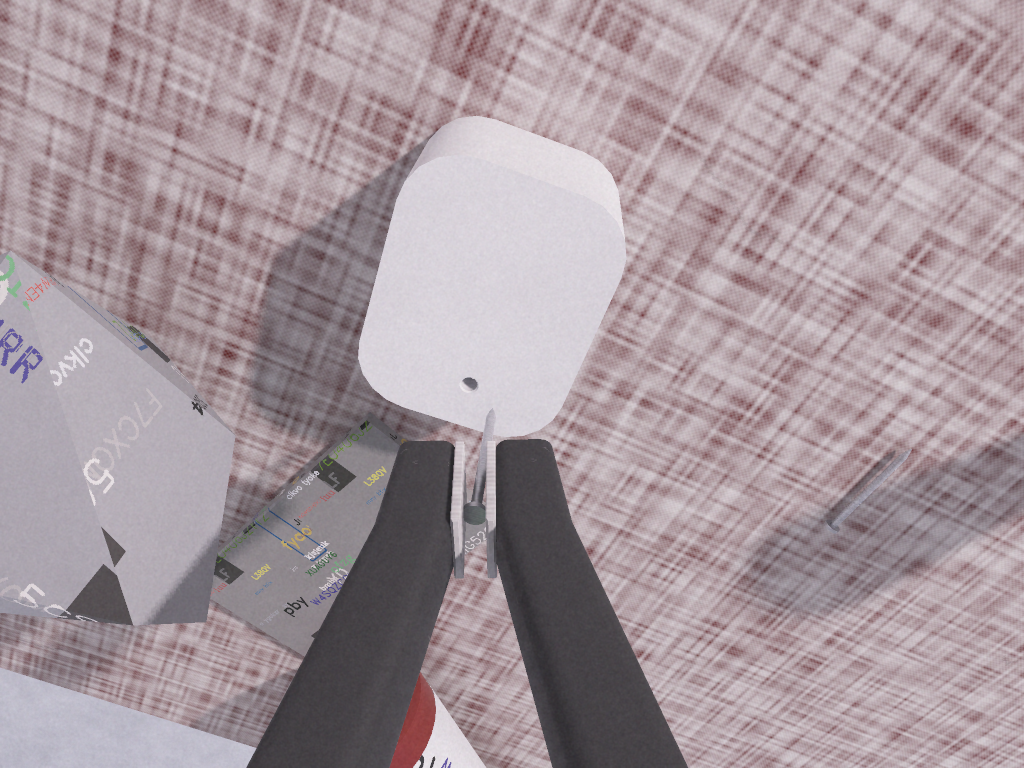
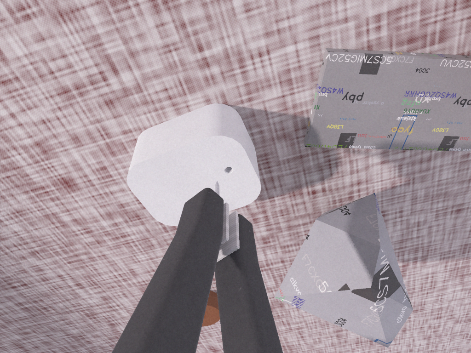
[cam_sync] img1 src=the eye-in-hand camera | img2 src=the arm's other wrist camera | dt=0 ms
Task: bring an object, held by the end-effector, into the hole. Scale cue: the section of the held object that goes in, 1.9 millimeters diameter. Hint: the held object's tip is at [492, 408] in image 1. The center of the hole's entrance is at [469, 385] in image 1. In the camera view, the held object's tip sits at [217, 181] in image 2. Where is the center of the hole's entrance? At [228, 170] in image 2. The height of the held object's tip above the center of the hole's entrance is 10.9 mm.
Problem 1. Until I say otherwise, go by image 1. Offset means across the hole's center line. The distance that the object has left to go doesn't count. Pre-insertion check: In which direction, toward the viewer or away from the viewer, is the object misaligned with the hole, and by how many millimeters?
Toward the viewer, 2.9 mm
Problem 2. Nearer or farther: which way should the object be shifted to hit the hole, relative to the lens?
Farther
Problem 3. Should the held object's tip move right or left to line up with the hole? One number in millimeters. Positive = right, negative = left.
-5.5
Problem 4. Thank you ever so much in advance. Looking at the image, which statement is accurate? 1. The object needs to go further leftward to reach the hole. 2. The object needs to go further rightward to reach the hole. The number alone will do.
1
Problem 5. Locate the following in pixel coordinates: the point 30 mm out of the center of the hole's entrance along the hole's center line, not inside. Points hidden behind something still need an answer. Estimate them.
[449, 477]
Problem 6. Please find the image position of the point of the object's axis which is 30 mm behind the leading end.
[474, 513]
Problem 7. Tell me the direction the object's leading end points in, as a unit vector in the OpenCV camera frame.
[0.07, -0.55, 0.83]
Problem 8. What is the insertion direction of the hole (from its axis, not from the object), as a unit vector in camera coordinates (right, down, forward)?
[0.07, -0.55, 0.83]
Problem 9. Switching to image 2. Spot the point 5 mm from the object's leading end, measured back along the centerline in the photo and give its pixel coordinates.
[217, 189]
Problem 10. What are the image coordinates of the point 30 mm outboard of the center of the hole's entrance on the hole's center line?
[231, 219]
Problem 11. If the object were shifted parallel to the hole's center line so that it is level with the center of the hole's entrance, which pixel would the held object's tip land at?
[216, 164]
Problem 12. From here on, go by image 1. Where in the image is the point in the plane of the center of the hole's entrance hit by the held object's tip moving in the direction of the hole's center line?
[497, 378]
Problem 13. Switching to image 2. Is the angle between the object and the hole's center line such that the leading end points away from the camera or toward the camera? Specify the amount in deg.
0 degrees
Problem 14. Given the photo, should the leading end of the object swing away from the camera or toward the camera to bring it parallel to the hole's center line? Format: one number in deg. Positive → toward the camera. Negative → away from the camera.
0
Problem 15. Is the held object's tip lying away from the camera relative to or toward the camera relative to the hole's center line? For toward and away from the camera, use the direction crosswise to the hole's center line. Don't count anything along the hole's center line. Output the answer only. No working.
toward
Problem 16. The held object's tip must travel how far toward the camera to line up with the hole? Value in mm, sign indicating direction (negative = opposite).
-3.3
